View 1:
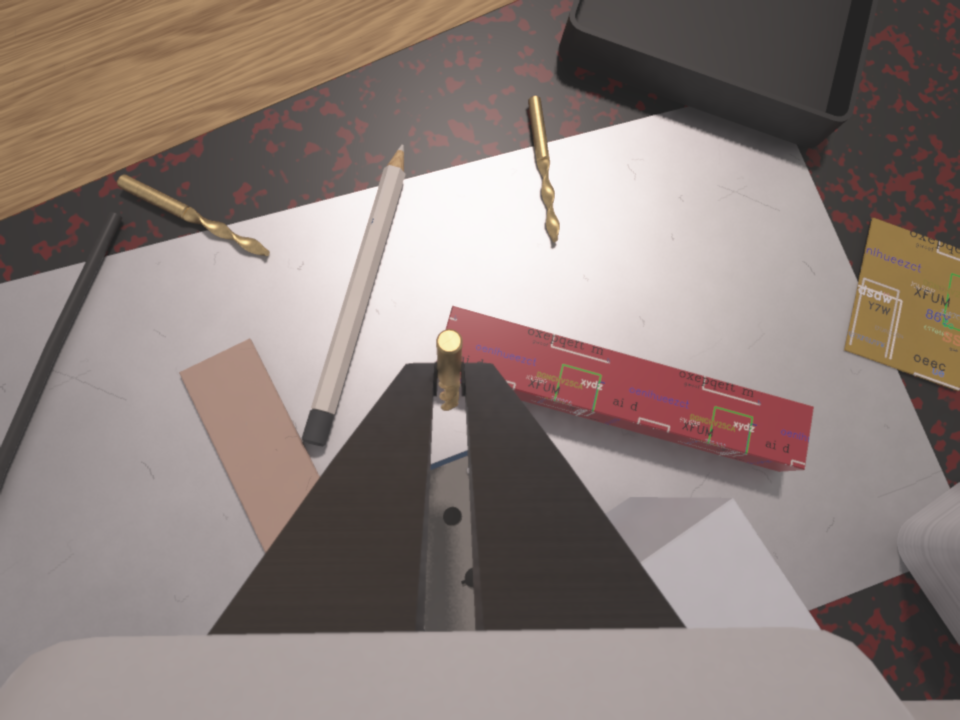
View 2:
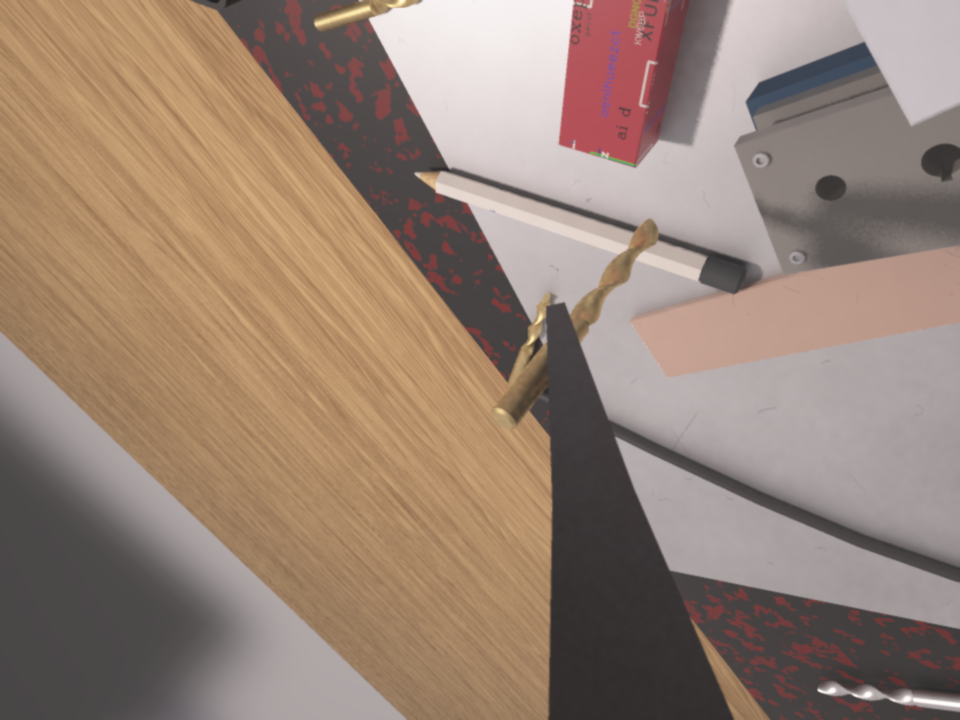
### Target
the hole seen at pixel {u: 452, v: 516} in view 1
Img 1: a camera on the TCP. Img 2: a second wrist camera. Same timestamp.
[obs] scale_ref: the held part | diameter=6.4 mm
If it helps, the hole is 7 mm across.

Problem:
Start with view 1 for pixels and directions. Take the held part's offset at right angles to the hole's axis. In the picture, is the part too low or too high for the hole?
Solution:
It's too high in the picture.

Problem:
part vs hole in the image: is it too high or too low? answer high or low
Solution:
high

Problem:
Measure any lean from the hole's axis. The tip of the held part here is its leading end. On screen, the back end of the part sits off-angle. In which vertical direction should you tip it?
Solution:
Down

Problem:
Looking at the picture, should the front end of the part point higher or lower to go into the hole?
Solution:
higher

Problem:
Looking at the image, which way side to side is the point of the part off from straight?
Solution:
Right

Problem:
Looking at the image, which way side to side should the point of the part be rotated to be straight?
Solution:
Left

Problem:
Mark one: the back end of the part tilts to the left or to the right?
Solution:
left

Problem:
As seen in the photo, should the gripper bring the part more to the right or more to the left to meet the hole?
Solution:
It should bring it more to the right.

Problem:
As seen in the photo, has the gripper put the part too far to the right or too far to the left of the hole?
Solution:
It has put it too far to the left.

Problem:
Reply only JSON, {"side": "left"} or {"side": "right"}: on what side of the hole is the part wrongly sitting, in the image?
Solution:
{"side": "left"}
